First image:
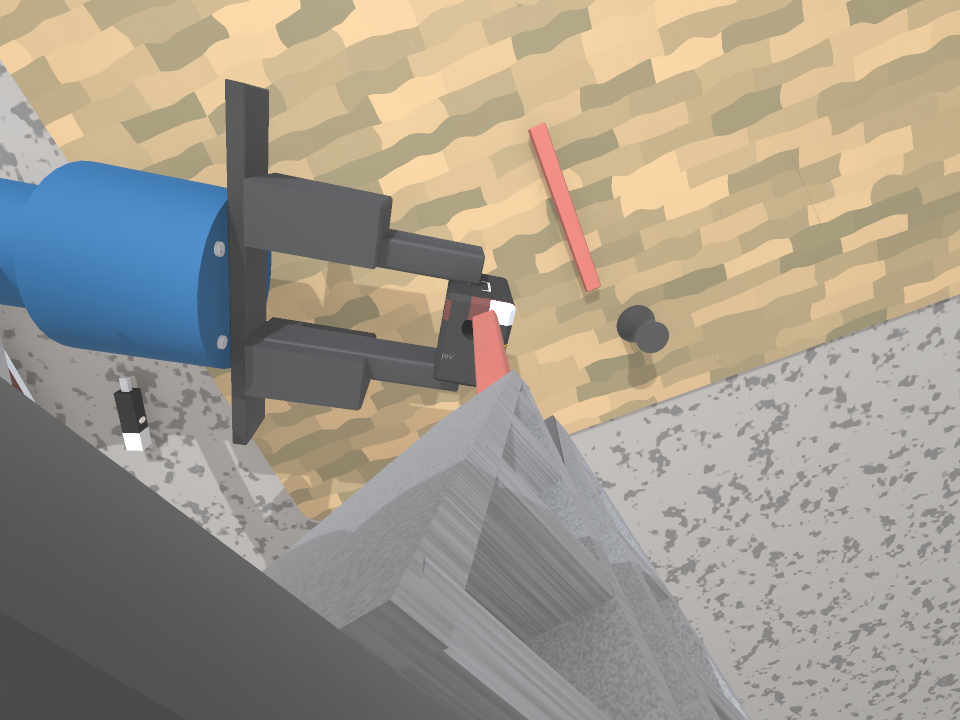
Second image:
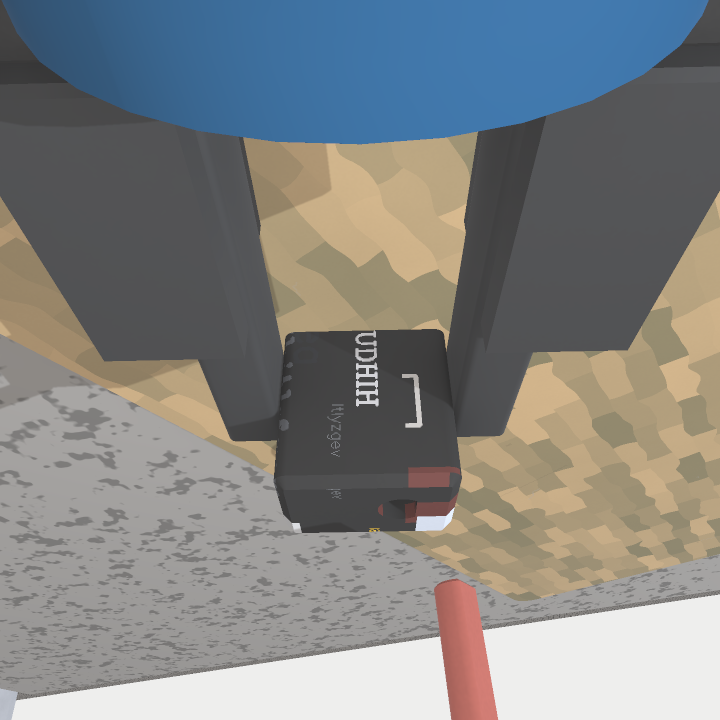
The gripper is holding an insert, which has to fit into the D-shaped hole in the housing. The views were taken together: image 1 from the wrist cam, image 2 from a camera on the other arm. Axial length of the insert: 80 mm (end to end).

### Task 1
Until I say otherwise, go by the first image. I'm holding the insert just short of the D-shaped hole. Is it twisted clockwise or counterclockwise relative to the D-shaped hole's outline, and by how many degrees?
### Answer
Counterclockwise, 32.1 degrees.
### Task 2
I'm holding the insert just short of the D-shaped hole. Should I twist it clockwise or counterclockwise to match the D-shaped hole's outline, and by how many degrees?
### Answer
Clockwise, 32.1 degrees.
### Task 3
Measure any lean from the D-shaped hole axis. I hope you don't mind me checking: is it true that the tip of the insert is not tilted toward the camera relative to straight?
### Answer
Yes
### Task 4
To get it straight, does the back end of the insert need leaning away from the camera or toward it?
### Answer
Away from the camera
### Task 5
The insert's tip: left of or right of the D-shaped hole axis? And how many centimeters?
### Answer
Right, 0.4 cm
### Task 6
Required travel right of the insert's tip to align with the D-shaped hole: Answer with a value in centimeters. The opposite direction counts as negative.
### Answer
-0.4
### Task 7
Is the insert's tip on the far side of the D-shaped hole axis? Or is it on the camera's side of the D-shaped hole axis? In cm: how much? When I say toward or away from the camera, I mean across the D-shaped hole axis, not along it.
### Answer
Camera's side, 0.9 cm
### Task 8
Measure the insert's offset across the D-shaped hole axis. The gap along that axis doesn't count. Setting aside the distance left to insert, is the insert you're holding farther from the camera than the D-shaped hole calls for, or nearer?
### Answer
Nearer
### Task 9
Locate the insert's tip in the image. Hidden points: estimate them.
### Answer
[485, 319]
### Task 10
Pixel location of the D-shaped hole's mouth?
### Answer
[474, 328]
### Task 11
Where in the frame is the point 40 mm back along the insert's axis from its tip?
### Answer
[492, 369]
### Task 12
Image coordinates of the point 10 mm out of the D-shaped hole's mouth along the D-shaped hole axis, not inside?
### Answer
[475, 339]
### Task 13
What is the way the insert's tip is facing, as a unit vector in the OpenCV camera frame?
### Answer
[-0.04, -0.37, 0.93]
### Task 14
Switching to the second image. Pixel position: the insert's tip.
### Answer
[455, 584]
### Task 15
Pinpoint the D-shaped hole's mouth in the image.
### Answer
[401, 509]
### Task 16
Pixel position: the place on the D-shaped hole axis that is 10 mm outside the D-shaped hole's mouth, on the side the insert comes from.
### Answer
[404, 560]
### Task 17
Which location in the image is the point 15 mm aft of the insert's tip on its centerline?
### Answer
[469, 675]
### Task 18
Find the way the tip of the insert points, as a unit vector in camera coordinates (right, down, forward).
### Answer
[-0.06, -0.79, 0.61]
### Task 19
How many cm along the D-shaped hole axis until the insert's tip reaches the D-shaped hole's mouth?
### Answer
1.4 cm
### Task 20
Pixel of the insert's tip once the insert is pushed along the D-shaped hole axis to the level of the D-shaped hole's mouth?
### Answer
[447, 511]
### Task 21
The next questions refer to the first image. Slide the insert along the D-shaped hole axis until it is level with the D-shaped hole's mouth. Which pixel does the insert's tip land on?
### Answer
[483, 305]
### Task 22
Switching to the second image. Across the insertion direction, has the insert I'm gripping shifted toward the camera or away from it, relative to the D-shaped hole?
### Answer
It has shifted away from the camera.
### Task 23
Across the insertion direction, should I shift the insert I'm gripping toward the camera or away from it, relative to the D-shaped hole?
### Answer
I should shift it toward the camera.
